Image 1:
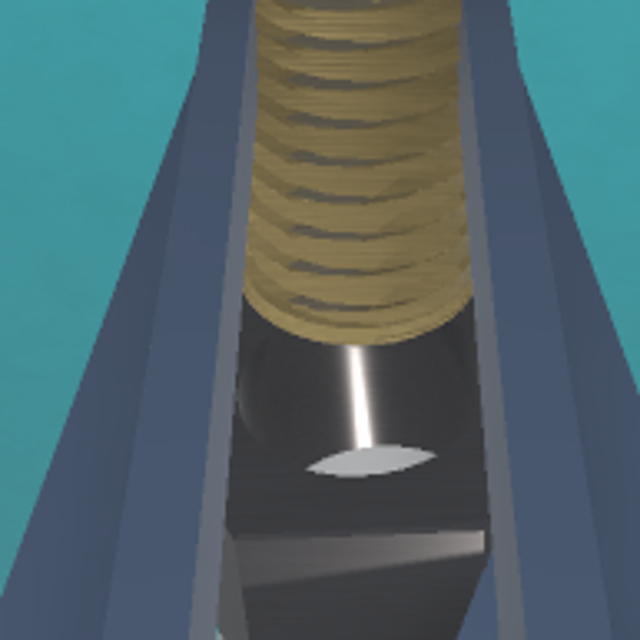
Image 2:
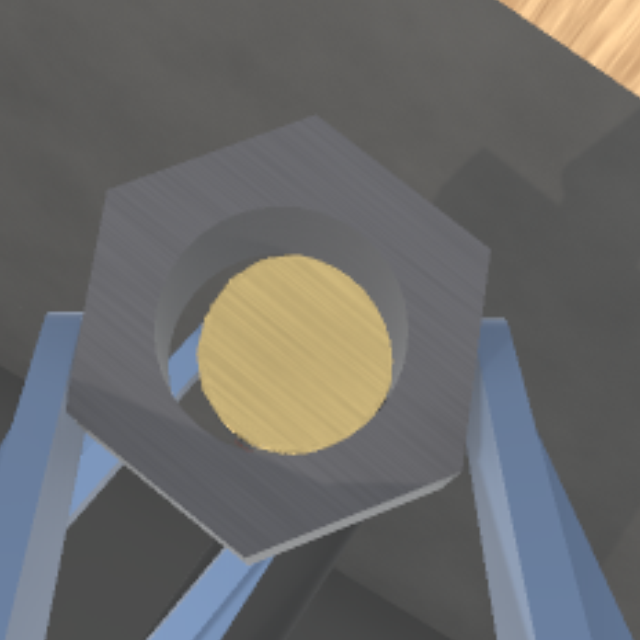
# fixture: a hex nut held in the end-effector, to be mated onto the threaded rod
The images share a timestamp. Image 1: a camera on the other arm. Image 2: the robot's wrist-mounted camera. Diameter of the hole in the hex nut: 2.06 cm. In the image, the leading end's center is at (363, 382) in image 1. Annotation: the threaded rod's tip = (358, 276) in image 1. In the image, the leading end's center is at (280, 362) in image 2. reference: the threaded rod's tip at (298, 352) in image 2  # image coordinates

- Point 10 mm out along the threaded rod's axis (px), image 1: (357, 377)
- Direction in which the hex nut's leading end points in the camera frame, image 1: [-0.07, -0.88, -0.46]
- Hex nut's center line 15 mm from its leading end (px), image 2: (281, 333)
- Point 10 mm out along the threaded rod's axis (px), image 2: (301, 345)
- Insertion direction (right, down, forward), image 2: [-0.07, 0.13, 0.99]
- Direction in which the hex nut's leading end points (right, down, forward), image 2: [-0.05, 0.23, 0.97]
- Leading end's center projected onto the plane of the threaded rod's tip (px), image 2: (278, 367)
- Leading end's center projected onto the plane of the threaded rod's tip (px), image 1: (363, 293)

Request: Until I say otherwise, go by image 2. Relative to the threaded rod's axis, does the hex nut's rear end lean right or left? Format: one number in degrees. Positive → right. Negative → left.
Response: -1

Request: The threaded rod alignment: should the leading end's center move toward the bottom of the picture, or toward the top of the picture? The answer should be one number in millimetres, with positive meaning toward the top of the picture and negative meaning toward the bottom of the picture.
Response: 2

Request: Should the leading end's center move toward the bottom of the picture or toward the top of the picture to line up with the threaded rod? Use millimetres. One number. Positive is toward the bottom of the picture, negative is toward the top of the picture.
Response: -2

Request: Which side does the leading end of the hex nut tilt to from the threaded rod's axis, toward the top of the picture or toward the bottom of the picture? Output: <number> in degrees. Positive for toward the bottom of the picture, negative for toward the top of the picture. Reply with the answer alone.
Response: 6

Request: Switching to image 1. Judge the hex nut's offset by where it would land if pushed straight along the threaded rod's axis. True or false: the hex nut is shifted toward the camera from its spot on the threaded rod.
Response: True

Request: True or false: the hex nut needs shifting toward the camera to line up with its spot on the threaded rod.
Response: False

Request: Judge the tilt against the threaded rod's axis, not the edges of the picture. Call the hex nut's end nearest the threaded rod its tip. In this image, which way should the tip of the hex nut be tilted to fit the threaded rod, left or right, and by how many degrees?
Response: Right, 5 degrees
